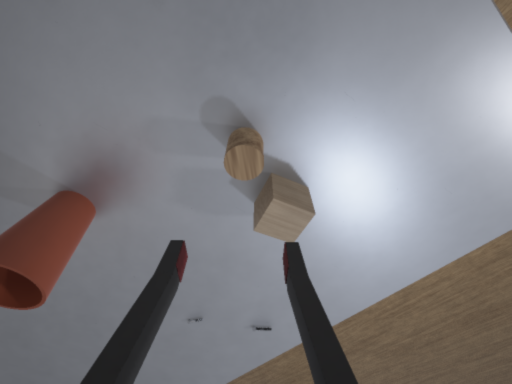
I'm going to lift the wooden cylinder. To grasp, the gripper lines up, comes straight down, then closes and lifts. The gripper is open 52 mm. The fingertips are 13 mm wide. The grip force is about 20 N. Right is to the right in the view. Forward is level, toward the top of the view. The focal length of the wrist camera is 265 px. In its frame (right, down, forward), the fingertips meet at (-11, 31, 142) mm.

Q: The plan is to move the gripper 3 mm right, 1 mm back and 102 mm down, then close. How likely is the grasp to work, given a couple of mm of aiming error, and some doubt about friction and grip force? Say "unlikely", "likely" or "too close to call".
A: too close to call
